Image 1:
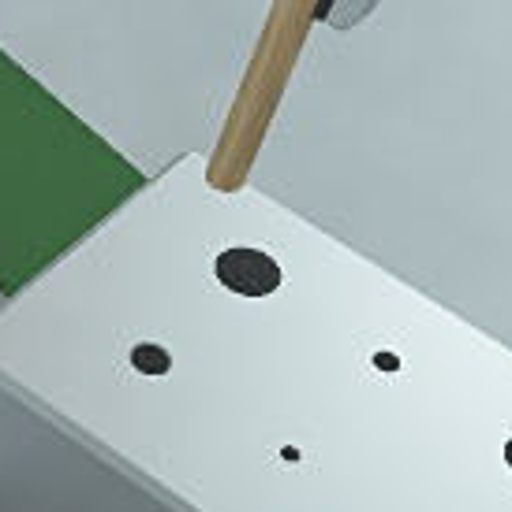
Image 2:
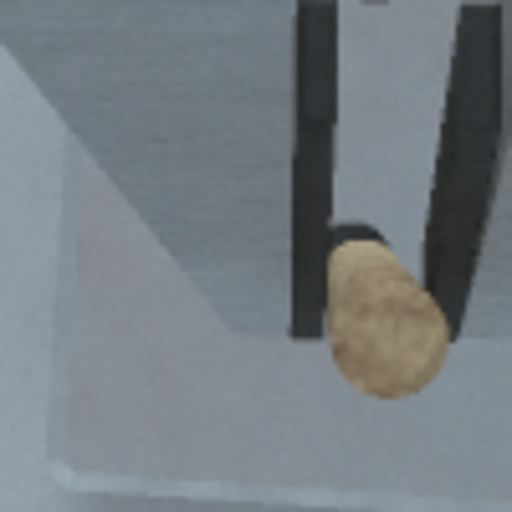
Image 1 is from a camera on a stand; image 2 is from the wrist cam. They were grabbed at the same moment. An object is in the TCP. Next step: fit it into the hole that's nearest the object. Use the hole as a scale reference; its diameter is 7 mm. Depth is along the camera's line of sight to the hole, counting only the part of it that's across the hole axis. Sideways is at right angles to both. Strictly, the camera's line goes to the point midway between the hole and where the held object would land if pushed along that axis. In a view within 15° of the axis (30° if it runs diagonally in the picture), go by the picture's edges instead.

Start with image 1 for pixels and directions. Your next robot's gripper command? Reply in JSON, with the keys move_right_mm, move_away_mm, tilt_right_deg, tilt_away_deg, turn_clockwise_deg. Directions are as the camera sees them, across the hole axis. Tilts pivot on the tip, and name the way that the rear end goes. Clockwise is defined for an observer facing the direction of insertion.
{"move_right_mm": 0.1, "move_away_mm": -0.2, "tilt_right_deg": 0, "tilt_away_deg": 0, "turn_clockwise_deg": 0}
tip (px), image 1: [223, 181]
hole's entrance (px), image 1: [150, 358]
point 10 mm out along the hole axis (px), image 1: [166, 321]
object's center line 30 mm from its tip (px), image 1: [282, 39]
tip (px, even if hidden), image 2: [361, 280]
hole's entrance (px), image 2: [353, 260]
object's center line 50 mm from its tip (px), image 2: [379, 318]
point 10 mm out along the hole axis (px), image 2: [355, 265]
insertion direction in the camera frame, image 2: [-0.01, -0.08, 1.00]
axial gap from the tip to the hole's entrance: 4.4 cm
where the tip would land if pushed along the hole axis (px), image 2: [351, 258]
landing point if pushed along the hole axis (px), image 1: [150, 357]

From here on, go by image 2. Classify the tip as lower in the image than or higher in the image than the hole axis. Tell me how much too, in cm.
0.0 cm
